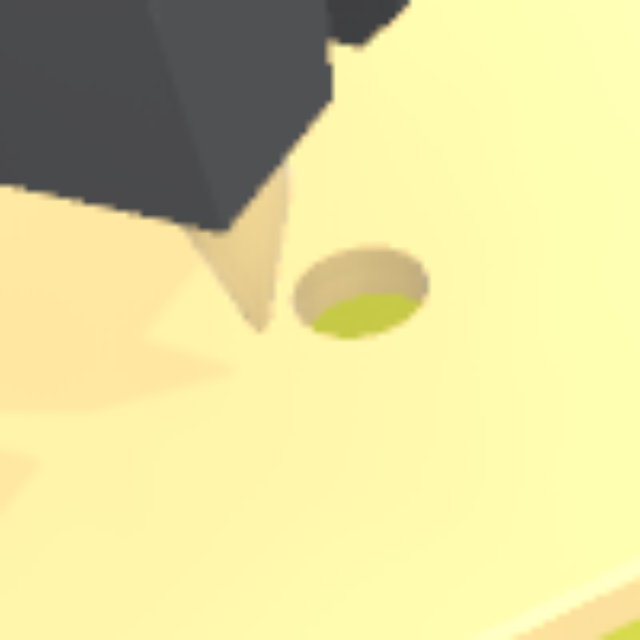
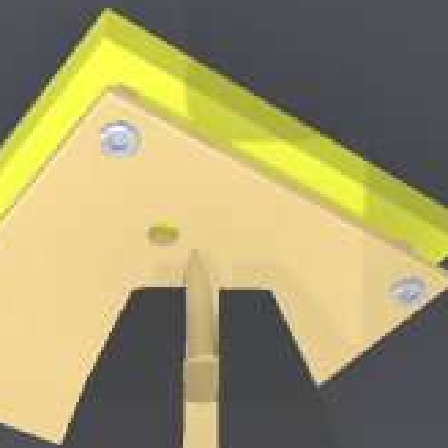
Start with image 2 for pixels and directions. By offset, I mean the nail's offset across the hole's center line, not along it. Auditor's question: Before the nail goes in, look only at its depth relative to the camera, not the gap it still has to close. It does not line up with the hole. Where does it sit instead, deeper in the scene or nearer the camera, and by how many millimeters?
Deeper in the scene, 1.2 mm

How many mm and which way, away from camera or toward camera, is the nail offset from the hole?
1.2 mm away from the camera.

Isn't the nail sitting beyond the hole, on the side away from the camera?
Yes

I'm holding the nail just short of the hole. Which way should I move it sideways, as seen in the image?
Left.

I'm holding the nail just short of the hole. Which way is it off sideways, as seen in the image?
Right.

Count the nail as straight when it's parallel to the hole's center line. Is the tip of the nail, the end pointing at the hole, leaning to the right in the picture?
No
